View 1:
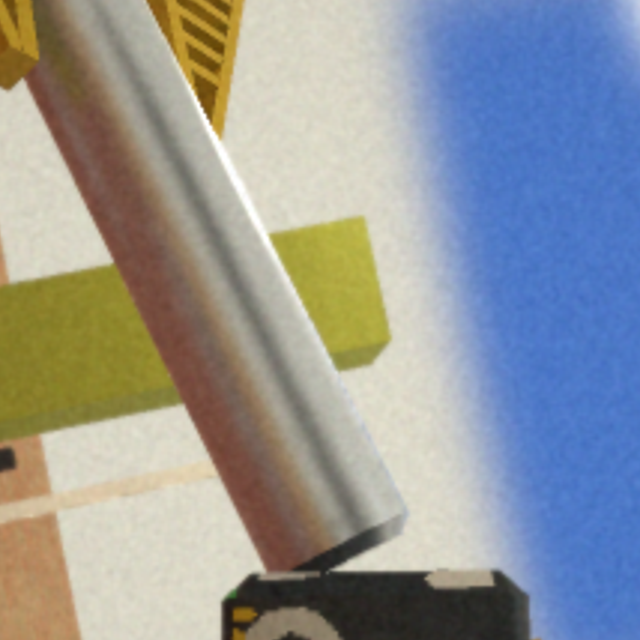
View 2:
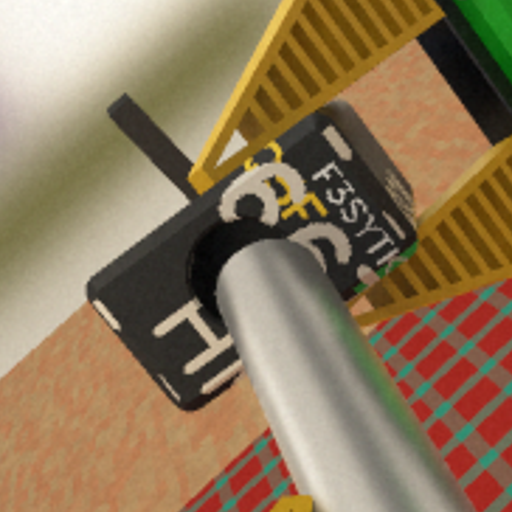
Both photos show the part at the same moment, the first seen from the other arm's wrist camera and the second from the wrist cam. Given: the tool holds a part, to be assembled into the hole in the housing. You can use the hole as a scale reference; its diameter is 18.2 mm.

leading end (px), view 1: (348, 561)
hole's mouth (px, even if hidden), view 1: (373, 598)
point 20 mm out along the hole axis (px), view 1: (371, 427)
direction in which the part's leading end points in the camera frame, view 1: [0.46, 0.88, -0.14]
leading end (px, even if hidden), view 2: (267, 281)
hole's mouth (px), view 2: (245, 274)
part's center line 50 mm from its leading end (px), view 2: (369, 475)
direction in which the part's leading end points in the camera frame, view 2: [-0.38, -0.46, 0.80]
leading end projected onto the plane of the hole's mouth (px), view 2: (270, 277)
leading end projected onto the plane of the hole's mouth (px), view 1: (348, 595)

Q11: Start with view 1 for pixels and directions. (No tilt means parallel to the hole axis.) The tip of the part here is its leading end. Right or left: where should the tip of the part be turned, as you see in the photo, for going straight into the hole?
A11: left

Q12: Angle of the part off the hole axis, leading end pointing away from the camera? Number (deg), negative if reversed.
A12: 6.5

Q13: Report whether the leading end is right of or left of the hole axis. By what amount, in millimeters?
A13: left, 3 mm

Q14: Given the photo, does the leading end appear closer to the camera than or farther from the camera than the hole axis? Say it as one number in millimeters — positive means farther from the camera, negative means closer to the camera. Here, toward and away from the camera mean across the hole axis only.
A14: -3
